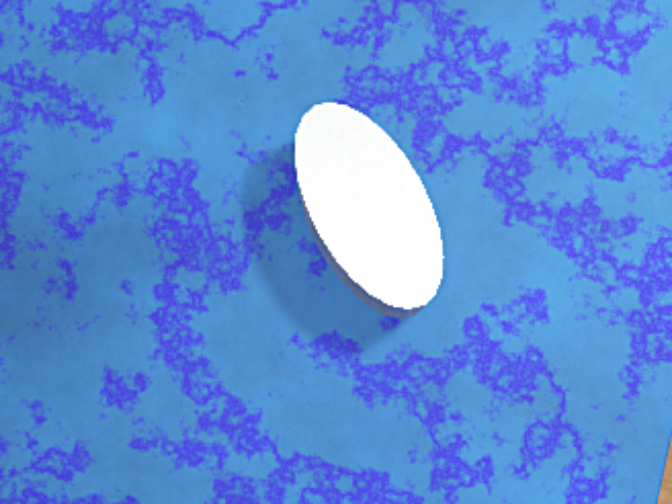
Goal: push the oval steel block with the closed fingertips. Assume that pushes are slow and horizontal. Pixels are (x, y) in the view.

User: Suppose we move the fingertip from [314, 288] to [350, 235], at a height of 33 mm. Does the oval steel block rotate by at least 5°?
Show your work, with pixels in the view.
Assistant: In the view, it goes mostly up.
The center of mass is at [367, 214]. Projected to the push's height, it's at [368, 209].
The push's line passes through the center of mass.
Pushing up, through the center of mass, slides it with almost no turn.
Answer: No.
